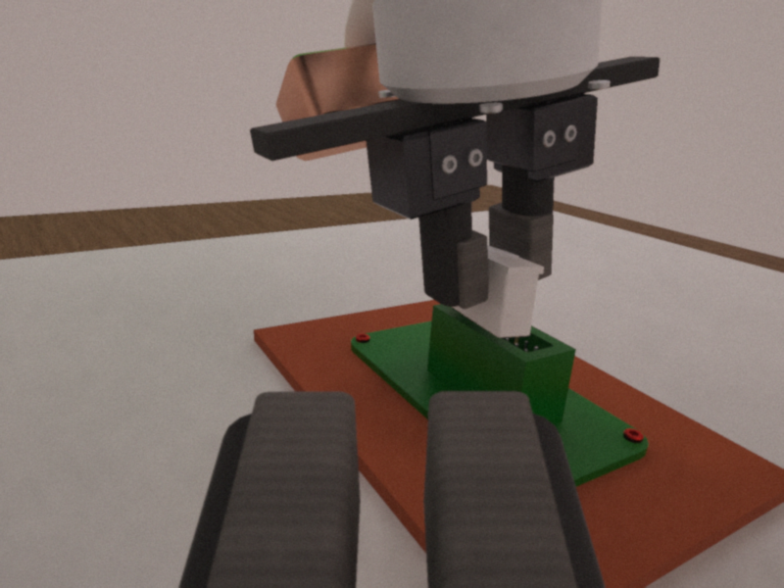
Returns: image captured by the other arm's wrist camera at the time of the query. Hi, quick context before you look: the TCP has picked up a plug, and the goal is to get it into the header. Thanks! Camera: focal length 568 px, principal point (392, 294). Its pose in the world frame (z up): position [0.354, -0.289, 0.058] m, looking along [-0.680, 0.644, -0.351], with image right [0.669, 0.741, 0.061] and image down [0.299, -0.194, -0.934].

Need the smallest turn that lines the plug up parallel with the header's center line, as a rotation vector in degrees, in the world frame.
[4, 3, 0]
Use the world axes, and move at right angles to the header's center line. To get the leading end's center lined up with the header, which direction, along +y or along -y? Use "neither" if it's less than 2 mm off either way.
+y
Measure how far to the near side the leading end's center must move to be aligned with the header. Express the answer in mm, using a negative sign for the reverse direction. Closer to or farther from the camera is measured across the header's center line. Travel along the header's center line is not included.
-4.7
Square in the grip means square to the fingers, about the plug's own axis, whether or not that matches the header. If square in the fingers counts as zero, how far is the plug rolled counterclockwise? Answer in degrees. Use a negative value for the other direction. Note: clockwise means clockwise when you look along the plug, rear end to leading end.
-9
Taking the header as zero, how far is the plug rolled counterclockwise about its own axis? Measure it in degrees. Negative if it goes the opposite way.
-10
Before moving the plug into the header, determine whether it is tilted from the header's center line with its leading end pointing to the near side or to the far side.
near side
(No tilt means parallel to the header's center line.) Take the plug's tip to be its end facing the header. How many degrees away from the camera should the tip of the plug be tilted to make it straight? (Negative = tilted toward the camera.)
5°
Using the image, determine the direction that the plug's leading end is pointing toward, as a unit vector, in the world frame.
[0.05, -0.07, -1.00]
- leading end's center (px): (482, 316)
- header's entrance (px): (499, 325)
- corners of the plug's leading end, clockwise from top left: (441, 300), (469, 299), (531, 336), (498, 338)
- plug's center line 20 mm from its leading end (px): (490, 254)
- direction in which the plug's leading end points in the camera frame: [-0.08, 0.96, 0.27]
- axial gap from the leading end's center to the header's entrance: 4.1 mm
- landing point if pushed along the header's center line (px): (480, 328)
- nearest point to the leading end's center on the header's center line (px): (501, 313)
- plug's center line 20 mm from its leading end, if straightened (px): (490, 255)
